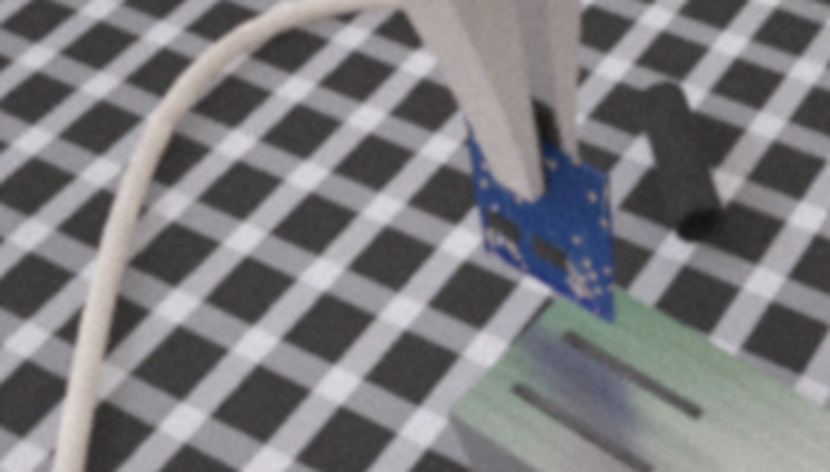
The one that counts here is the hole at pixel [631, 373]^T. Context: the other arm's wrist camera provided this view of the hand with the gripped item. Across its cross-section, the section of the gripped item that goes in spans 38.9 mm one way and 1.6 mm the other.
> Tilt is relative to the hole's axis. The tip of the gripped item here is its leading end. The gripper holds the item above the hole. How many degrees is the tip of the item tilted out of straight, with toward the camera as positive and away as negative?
+6°
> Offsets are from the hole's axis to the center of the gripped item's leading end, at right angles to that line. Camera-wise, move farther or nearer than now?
Nearer
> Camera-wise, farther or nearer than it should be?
Farther
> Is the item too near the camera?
No
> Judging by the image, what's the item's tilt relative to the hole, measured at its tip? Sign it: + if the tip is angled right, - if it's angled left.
-5°
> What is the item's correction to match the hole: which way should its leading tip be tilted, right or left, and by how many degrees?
Right, 5 degrees
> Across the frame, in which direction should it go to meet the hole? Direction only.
right
